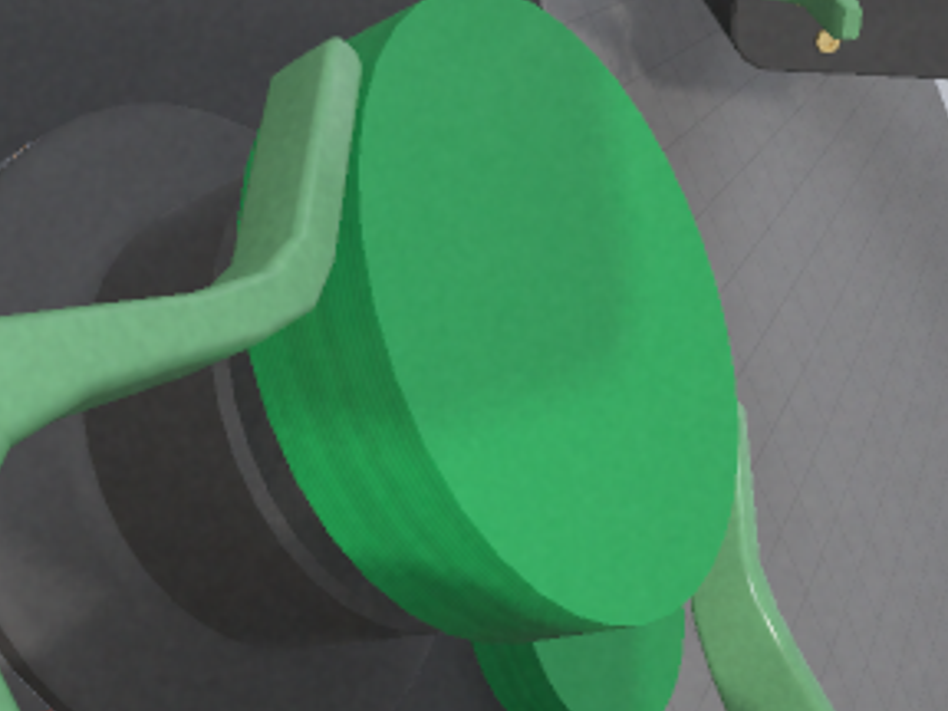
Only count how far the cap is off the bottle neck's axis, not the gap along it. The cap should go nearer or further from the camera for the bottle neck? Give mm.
Further, 3.5 mm.
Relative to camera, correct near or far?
Far
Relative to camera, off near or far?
Near
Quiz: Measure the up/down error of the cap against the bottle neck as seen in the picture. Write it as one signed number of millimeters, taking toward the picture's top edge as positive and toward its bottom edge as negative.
+2.2 mm
